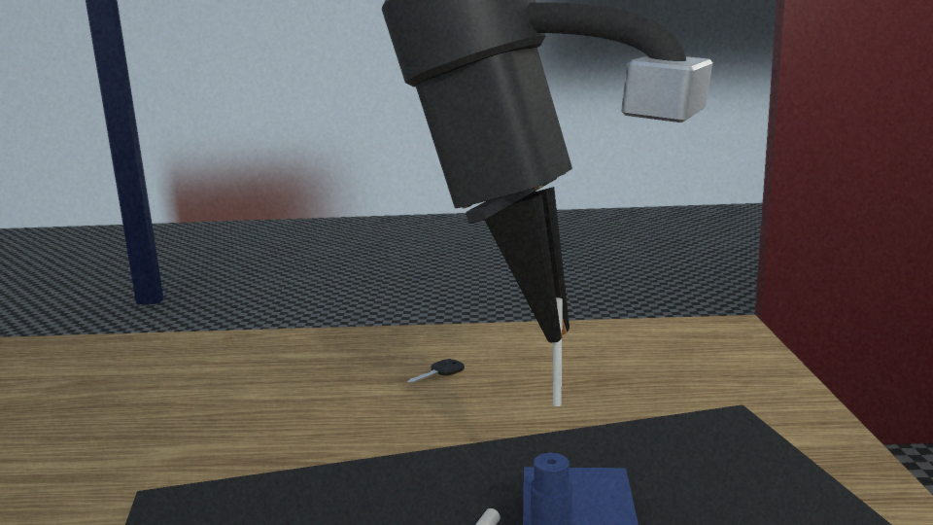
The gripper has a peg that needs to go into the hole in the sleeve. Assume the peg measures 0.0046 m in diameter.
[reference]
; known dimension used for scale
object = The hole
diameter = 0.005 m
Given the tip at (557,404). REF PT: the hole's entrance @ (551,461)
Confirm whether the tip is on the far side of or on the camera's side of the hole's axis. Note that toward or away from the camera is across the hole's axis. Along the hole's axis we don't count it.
Far side
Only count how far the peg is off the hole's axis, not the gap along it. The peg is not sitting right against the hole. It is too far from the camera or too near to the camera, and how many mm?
Too far from the camera, by 8 mm.
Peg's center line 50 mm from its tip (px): (557,316)
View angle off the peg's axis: 65°
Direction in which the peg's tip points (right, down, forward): [0.02, 0.97, 0.26]
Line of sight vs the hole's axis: 59°
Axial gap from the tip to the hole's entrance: 30 mm
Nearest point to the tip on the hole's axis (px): (550,411)
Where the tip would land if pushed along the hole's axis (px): (557,453)
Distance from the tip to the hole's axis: 9 mm
